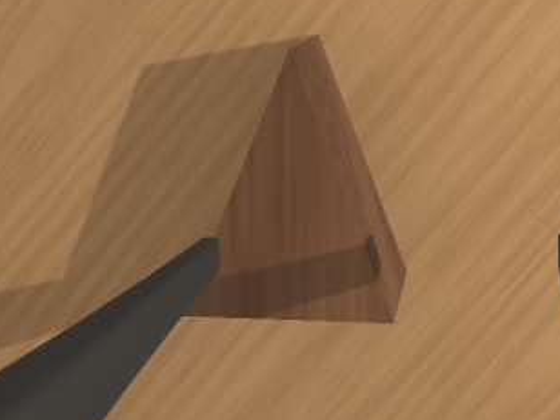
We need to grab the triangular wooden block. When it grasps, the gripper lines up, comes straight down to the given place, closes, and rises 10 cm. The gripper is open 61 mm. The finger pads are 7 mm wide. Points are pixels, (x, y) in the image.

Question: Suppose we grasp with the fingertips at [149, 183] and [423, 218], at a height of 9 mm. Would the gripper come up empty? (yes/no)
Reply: no
